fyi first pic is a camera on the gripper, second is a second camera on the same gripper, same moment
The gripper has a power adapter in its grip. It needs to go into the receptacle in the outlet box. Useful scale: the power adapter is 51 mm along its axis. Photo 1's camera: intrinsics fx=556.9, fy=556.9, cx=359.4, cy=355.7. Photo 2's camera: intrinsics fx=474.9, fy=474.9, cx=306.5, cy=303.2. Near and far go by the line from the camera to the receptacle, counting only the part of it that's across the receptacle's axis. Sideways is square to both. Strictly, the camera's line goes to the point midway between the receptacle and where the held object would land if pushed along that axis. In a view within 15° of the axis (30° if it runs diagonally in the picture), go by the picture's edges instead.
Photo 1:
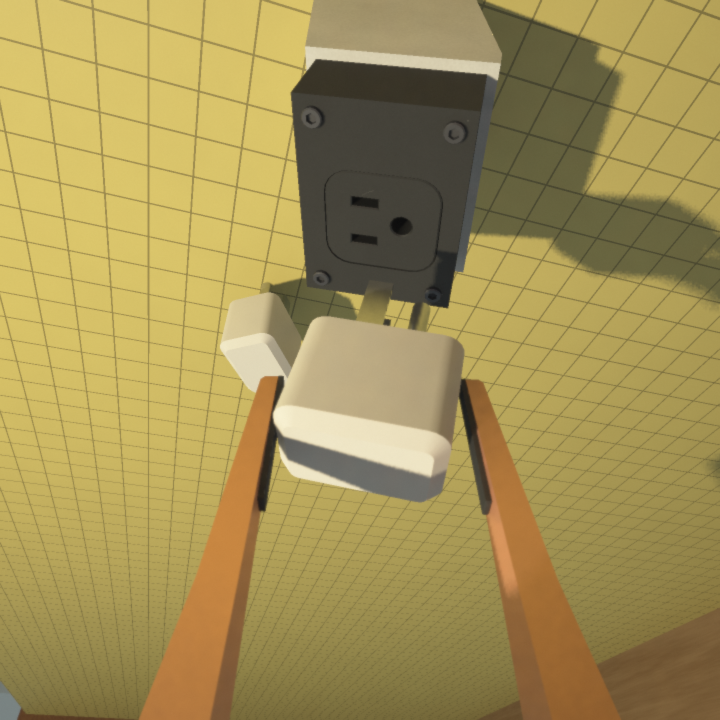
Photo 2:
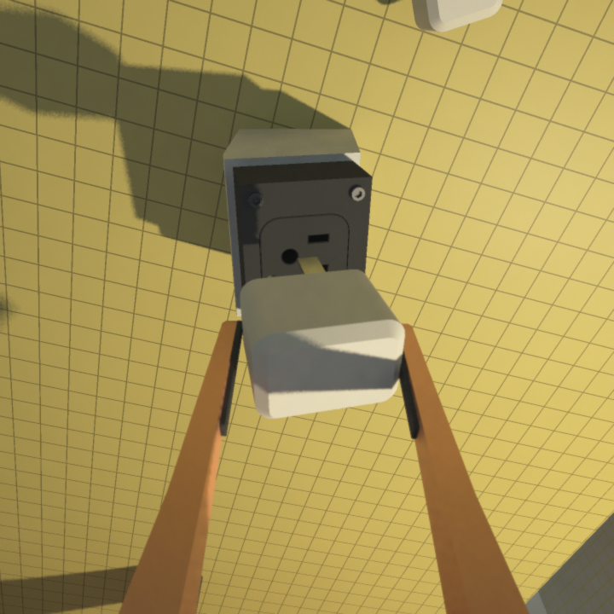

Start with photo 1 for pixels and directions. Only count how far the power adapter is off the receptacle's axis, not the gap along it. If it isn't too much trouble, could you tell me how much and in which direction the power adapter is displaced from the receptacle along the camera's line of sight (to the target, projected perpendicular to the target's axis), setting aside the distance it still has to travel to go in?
3.2 mm away from the camera
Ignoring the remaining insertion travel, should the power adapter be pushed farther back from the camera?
No.
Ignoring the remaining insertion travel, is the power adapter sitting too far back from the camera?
Yes.
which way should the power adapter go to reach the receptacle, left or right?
left
